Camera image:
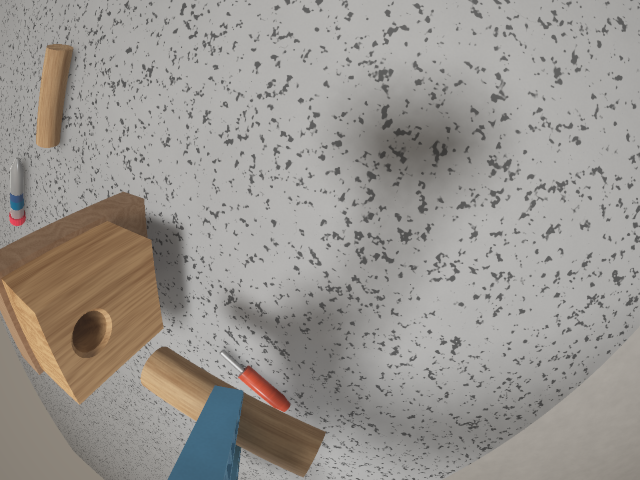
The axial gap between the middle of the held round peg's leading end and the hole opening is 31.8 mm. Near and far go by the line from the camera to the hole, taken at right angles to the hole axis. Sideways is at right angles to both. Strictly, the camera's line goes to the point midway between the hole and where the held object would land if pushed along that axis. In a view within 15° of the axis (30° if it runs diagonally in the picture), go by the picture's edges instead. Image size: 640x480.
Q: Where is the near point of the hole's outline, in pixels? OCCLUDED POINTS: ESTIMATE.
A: (79, 324)
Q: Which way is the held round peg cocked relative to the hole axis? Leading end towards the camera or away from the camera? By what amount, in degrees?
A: towards, 5°
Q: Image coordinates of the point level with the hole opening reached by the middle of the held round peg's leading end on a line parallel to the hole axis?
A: (104, 332)
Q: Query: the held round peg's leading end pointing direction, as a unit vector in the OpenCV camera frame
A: [-0.91, -0.37, 0.19]
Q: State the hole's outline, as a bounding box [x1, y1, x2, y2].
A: [74, 312, 109, 354]
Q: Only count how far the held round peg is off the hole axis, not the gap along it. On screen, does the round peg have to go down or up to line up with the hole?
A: Down
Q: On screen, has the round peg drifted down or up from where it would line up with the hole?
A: Up
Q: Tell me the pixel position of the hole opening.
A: (92, 333)
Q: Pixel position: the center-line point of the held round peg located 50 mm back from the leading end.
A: (270, 433)
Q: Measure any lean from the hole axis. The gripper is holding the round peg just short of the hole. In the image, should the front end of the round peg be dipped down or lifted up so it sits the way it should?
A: down
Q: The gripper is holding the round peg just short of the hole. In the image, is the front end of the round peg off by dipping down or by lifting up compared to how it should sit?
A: up
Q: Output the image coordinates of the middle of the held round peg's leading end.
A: (156, 366)
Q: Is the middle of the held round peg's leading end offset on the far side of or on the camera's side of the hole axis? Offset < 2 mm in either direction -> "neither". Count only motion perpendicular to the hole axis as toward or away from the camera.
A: far side
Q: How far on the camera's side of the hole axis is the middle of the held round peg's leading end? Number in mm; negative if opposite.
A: -6.0
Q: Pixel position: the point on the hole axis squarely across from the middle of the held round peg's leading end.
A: (144, 370)
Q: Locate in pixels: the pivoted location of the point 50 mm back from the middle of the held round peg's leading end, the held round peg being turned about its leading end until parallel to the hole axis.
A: (271, 426)
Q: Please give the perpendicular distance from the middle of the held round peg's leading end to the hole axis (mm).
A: 6.9 mm
